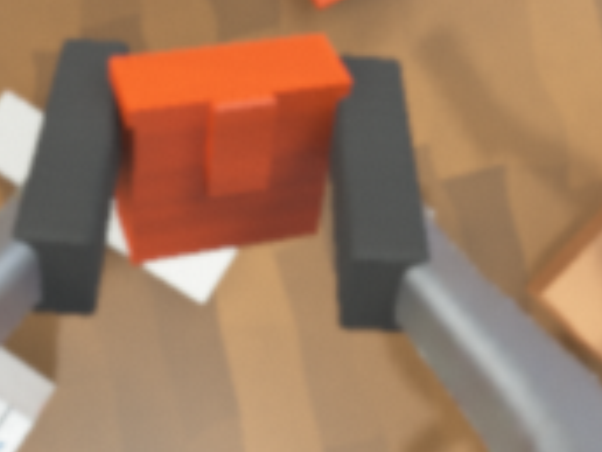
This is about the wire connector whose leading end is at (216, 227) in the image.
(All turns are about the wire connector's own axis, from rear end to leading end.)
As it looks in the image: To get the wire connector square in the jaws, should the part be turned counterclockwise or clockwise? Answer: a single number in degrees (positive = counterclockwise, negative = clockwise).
-19

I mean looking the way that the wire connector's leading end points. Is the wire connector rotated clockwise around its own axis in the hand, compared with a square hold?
no

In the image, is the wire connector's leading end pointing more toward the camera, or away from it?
away

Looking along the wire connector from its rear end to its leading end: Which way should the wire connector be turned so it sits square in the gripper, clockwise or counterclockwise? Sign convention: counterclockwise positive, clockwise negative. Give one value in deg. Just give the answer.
-19
